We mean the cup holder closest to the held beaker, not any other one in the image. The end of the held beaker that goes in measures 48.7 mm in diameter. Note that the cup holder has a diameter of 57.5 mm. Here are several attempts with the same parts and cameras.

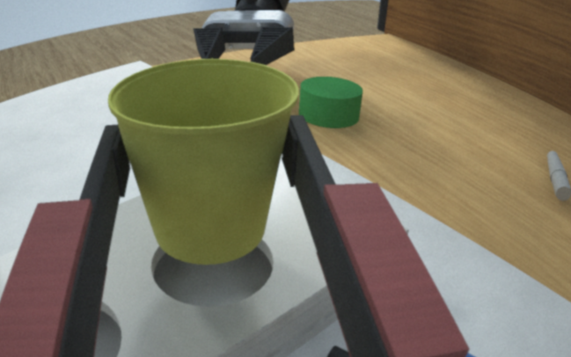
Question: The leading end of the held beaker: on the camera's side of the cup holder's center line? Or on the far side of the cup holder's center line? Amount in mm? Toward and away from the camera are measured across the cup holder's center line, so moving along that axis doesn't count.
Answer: 0 mm

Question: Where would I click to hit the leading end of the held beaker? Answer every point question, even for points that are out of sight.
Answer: (209, 226)

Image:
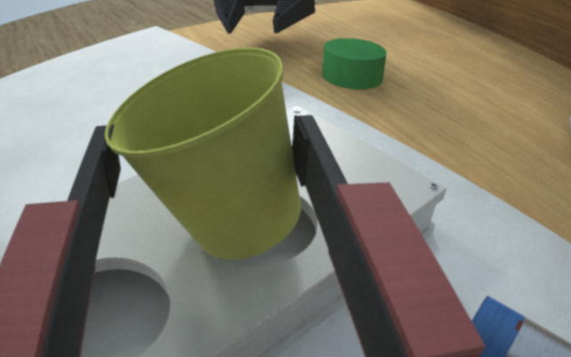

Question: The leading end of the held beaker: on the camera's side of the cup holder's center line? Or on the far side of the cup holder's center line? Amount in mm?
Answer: Camera's side, 6 mm

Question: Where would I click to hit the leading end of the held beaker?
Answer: (247, 217)

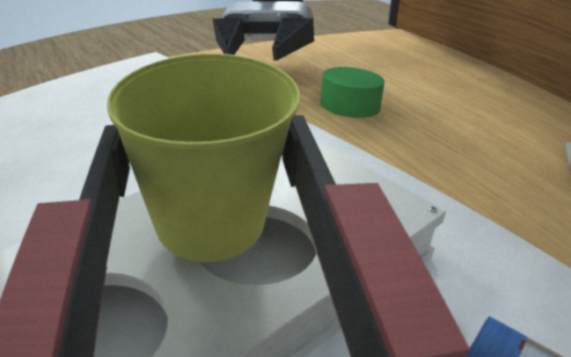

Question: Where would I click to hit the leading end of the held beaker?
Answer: (209, 221)

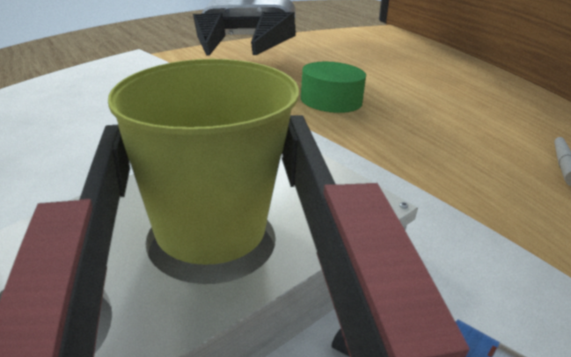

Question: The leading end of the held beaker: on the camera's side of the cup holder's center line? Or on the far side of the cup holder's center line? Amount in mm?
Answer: Far side, 3 mm

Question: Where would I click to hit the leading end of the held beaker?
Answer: (209, 226)

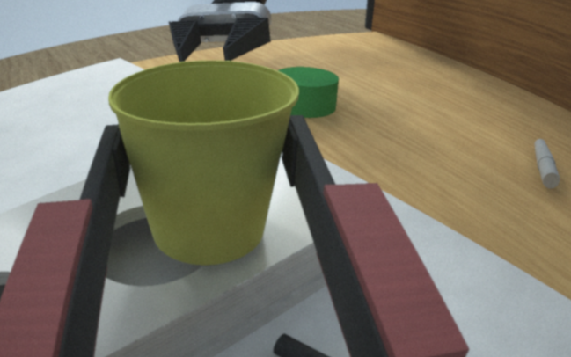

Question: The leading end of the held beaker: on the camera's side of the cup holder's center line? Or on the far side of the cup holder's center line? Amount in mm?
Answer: Far side, 1 mm

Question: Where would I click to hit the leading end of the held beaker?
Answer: (208, 228)

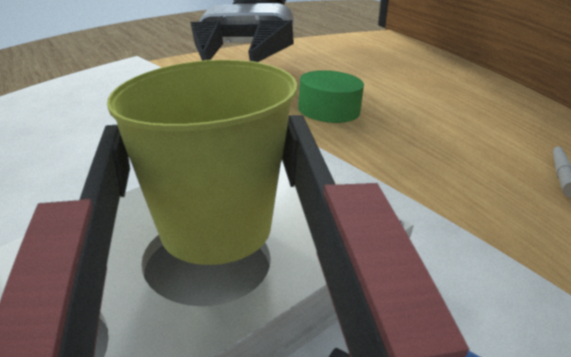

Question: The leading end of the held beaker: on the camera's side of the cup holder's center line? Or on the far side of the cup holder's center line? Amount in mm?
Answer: Far side, 7 mm

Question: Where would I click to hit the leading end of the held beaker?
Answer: (215, 227)

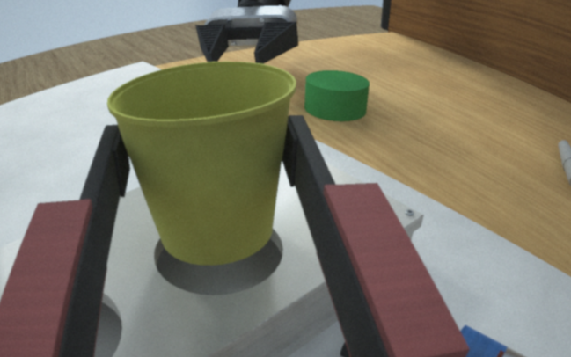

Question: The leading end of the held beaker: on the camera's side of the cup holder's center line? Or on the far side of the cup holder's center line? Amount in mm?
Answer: Far side, 2 mm

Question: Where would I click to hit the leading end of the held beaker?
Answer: (216, 229)

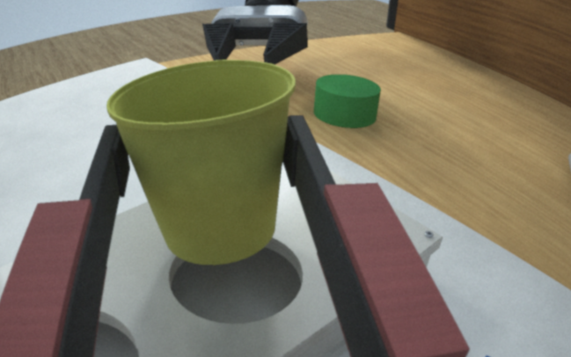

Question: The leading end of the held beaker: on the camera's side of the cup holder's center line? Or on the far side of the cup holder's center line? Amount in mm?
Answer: Far side, 16 mm

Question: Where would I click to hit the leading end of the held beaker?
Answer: (219, 228)
